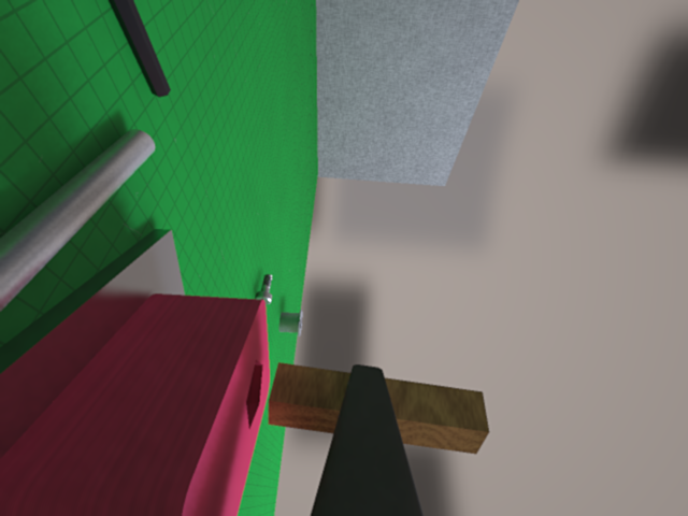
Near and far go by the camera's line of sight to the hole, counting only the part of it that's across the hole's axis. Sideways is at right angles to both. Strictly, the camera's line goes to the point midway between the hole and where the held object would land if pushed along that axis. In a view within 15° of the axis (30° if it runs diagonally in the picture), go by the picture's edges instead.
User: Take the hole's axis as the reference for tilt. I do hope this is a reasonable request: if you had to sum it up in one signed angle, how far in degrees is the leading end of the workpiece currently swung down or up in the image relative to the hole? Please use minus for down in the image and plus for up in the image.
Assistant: +5°
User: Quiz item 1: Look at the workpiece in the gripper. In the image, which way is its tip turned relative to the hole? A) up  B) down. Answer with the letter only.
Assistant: A
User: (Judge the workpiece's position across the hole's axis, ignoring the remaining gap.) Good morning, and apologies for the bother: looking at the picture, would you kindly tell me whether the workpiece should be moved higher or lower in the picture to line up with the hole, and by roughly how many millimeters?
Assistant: Lower, by 0.8 mm
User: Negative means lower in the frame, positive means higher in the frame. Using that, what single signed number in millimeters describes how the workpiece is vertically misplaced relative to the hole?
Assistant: +0.8 mm
